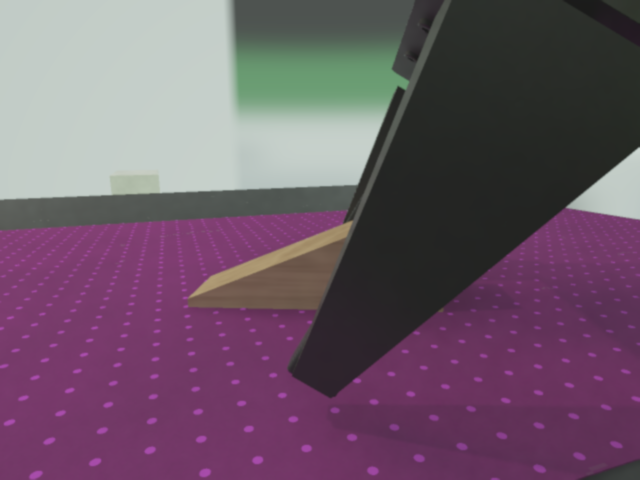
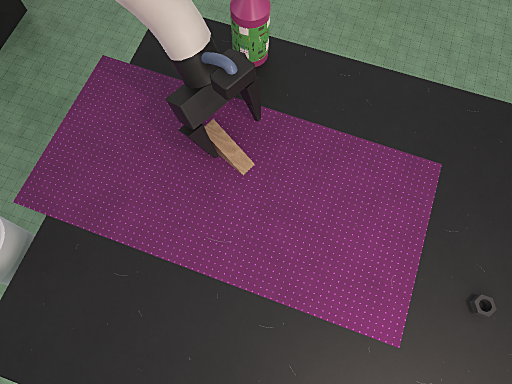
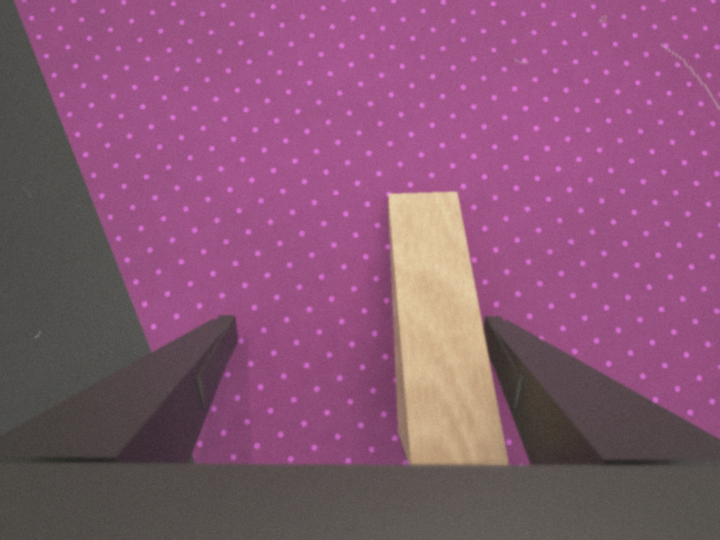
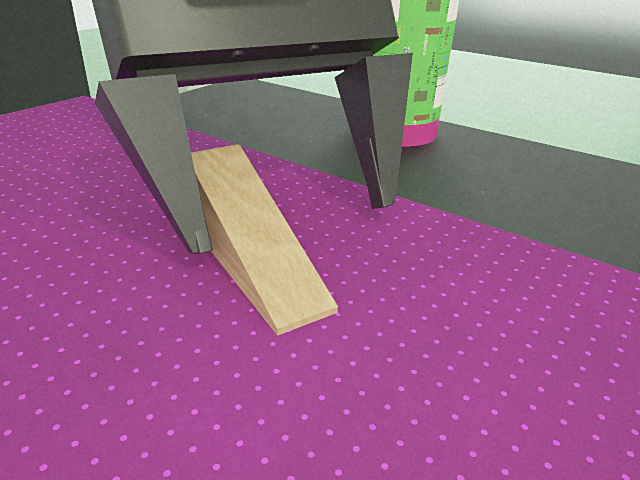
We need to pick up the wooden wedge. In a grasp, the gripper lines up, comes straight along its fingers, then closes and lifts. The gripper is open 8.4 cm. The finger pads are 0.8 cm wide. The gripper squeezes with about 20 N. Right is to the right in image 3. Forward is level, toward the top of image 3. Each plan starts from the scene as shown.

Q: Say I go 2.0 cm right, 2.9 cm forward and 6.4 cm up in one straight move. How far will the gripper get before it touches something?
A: All the way

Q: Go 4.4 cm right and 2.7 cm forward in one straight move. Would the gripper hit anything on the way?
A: No

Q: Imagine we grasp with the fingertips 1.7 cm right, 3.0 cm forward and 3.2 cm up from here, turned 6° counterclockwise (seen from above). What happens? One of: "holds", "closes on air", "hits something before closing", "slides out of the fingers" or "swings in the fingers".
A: closes on air

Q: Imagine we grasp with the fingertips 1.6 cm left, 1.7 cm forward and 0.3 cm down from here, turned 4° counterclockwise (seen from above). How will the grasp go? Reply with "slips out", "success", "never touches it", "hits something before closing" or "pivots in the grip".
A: hits something before closing

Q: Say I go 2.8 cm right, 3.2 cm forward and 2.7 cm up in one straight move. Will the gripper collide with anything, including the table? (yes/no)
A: no

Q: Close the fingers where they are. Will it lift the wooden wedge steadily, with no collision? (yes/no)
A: yes

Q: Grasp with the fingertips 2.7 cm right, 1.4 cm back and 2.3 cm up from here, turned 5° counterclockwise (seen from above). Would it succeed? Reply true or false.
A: true

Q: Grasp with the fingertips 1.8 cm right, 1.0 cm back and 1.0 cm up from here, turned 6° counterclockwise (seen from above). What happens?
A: It's held firmly, and lifts cleanly.

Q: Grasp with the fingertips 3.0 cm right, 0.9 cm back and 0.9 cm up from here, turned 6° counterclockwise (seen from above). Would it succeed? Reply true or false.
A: true
